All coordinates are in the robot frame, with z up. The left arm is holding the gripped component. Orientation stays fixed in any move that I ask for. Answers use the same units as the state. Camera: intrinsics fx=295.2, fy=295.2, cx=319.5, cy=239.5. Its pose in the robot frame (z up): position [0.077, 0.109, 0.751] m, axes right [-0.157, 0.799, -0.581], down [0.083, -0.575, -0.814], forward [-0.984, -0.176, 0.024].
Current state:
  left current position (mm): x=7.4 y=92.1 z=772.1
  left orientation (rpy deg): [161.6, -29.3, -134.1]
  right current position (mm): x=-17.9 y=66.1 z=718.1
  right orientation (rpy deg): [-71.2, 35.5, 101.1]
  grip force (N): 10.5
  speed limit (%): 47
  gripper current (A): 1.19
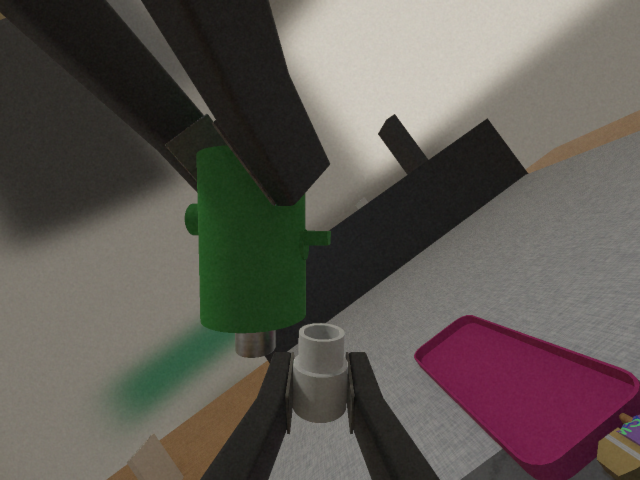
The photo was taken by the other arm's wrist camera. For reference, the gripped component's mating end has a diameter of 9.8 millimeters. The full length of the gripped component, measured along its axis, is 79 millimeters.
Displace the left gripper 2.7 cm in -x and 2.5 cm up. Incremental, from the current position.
x=-27.0 y=0.0 z=25.0
